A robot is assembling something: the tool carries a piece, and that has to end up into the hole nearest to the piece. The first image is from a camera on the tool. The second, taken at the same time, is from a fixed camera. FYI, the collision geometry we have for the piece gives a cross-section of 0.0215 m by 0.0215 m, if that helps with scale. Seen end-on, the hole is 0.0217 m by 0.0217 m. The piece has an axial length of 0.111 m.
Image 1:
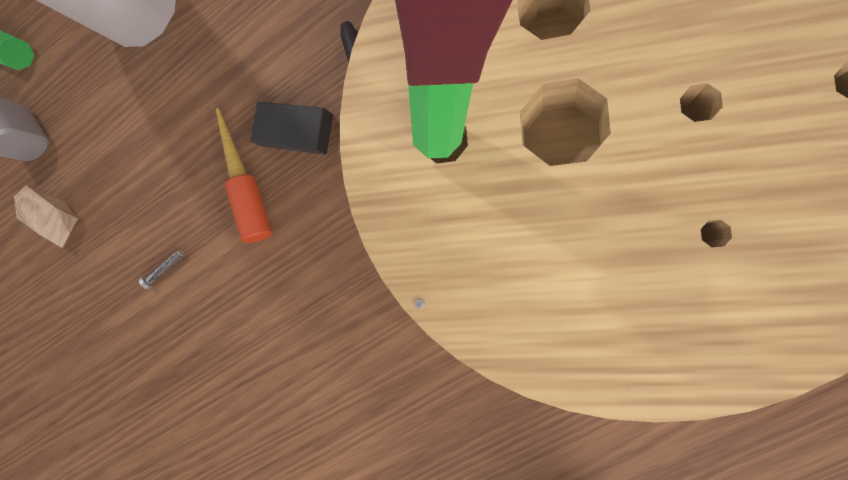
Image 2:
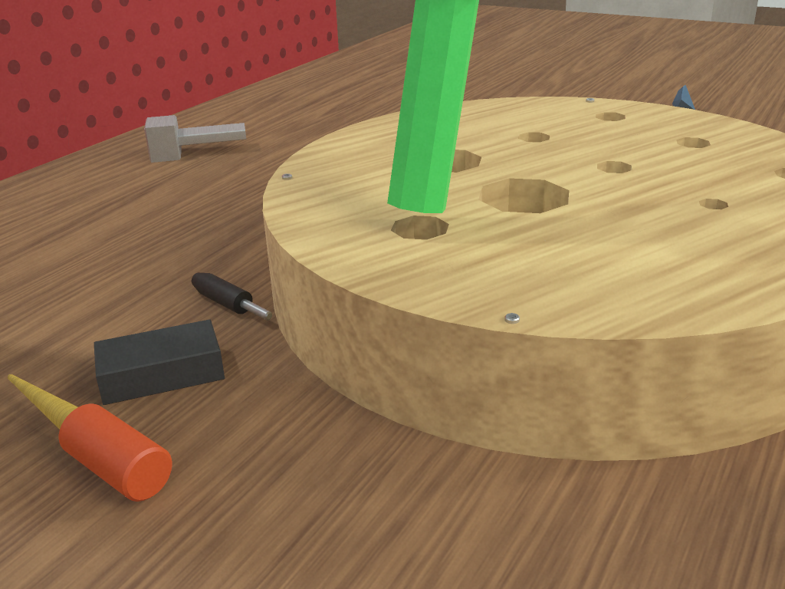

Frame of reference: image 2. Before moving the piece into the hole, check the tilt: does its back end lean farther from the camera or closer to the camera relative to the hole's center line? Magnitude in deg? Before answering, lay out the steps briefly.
If it were straight, the piece would be seen about 67° from end-on
It's seen about 79° from end-on
Its back end leans 79 - 67 = 12° farther from the camera, so its tip points closer to the camera
Final answer: farther, 12 deg
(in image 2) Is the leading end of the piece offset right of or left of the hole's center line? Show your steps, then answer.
Tip at (416, 206), hole at (420, 227)
Gap along the axis ≈ 9.2 mm
Pushed straight in, it lands at (417, 228)
Its miss has a component of 3.0 px left
Scale that way ≈ 2.56 px/mm
Offset = 3.0 / 2.56 = 1.2 mm
Final answer: left
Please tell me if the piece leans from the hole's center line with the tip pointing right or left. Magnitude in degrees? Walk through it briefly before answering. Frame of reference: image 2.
Tip at (416, 206)
50 mm back along its center line: (436, 73)
If it were straight, that would be at (414, 76)
The difference has a component of 22.8 px right
At about 2.76 px/mm, that's 22.8 / 2.76 = 8.3 mm
Its back end leans asin(8.3 / 50) = 10° that way, so its tip points left
Final answer: left, 10 deg
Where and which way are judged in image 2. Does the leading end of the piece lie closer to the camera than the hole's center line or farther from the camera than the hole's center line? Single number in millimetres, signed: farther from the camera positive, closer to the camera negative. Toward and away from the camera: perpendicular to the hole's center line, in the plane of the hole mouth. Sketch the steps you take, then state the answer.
Image 2: tip at (416, 206), hole at (420, 227)
Image 1: tip at (436, 134), hole at (444, 139)
Let g be the gap along the axis, d the offset away from image 2's camera, and s the offset to the right in image 2
s ≈ -1.2 mm
In image 2 it looks 8.0 mm out along the axis: 0.91 g + 0.42 d = 8.0
In image 1 it looks -1.2 mm across the axis (right is positive): 0.93 d + 0.36 s = -1.2
Solving: g = 9.2 mm, d = -0.8 mm
Final answer: -0.8
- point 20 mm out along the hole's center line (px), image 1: (434, 127)
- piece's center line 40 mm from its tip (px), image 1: (438, 93)
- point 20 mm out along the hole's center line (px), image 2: (419, 179)
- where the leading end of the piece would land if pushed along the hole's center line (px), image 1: (441, 140)
